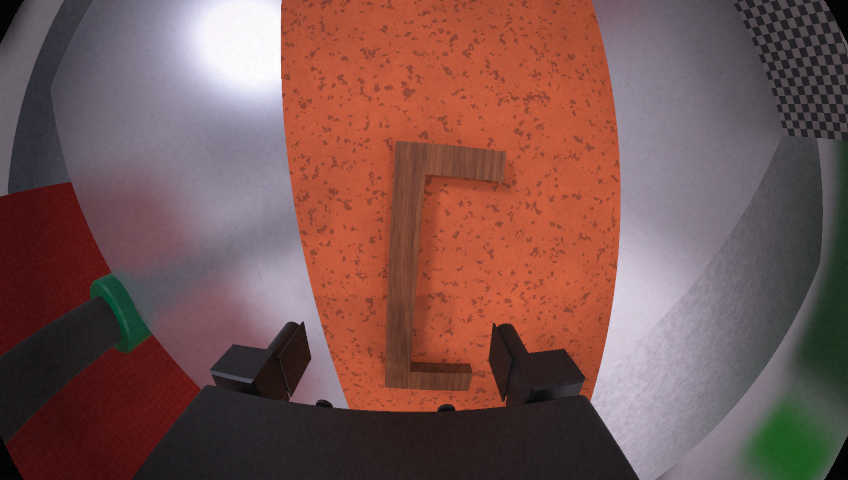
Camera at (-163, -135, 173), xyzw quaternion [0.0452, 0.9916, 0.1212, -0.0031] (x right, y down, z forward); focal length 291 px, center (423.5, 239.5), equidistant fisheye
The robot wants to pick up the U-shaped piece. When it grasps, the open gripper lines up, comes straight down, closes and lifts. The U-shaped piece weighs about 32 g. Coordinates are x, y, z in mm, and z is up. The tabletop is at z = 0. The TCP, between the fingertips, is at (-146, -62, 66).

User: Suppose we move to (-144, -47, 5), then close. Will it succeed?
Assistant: Yes

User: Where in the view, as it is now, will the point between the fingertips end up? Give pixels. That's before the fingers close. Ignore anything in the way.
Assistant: (402, 311)

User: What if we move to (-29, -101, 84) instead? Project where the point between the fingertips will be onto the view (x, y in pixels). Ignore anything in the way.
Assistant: (149, 287)

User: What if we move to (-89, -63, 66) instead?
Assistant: (280, 345)

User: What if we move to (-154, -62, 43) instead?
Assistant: (414, 318)

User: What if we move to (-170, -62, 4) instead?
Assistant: (440, 286)

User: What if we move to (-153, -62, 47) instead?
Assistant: (413, 323)

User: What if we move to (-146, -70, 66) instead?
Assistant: (394, 330)

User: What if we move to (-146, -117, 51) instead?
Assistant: (383, 215)
